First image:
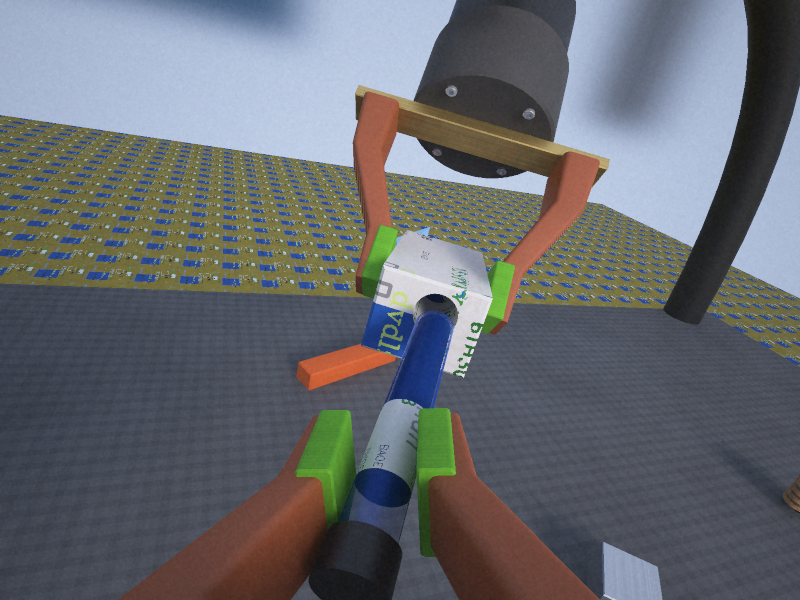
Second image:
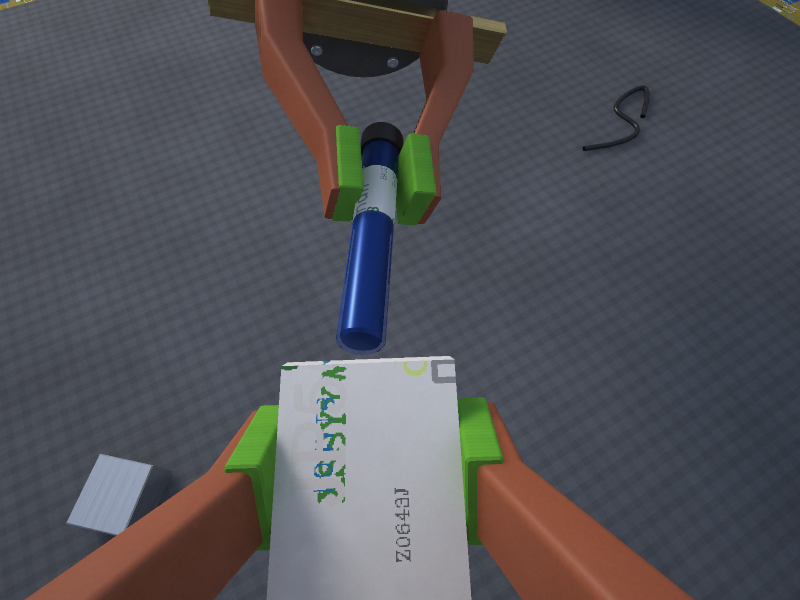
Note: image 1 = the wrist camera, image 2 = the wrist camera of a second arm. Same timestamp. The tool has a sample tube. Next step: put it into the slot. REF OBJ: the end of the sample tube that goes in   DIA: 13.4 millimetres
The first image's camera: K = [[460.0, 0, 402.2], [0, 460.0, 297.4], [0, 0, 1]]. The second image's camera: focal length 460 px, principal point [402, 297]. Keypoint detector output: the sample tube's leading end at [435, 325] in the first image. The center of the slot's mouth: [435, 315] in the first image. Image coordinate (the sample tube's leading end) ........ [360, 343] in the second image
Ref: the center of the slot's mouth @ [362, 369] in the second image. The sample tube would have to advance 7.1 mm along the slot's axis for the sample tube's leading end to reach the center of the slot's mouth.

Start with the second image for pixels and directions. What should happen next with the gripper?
Tilt the sample tube's rear end 5 deg left and 15 deg towards the camera, pivoting on its leading end. Move the sample tube 1 mm towards the camera. Then push it straight in.

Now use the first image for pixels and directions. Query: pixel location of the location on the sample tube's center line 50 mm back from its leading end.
[399, 434]

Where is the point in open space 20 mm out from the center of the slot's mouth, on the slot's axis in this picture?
[432, 336]

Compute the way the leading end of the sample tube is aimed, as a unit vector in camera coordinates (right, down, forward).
[0.24, -0.51, 0.82]

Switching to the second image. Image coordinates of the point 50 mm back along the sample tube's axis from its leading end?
[374, 212]

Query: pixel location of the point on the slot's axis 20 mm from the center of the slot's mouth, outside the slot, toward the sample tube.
[362, 297]

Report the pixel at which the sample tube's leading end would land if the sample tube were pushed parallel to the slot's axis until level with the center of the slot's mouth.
[360, 370]

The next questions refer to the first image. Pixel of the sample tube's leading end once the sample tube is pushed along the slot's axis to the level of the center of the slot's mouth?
[435, 318]

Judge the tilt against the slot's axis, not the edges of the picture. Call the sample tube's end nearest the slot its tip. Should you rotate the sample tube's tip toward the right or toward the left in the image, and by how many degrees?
Toward the left, 6°

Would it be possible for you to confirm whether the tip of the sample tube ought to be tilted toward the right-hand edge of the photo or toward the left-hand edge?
It ought to be tilted toward the left-hand edge.
